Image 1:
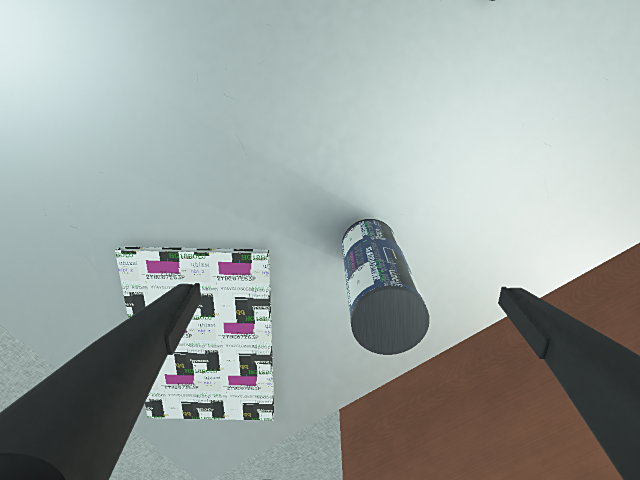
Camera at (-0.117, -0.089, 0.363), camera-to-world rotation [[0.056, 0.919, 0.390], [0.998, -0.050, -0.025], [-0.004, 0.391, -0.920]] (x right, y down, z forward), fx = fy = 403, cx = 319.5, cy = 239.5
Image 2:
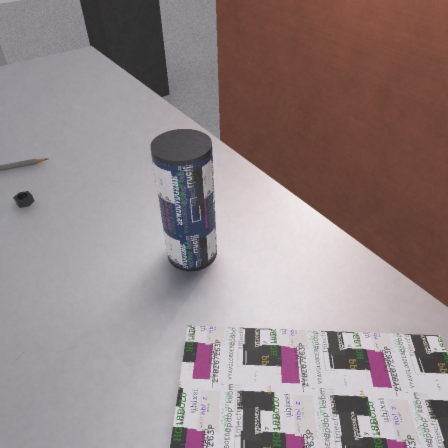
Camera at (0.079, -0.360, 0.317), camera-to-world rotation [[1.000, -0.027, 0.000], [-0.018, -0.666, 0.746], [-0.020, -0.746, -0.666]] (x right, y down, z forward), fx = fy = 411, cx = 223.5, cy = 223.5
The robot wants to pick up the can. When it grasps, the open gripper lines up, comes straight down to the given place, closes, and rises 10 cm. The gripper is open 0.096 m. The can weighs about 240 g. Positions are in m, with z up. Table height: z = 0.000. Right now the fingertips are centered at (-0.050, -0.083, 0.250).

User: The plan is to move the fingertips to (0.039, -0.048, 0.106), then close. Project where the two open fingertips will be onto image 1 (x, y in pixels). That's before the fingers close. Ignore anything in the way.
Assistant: (323, 294) and (454, 296)

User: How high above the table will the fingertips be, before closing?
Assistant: 0.106 m

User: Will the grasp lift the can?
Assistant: Yes

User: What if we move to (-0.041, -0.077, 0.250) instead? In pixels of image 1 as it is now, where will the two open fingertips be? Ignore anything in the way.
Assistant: (223, 314) and (514, 317)

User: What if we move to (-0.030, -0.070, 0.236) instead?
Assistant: (256, 315) and (513, 318)

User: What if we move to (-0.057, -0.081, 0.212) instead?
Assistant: (229, 226) and (468, 229)

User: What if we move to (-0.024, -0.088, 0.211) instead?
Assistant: (224, 298) and (444, 300)

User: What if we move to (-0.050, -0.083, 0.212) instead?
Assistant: (226, 243) and (461, 246)
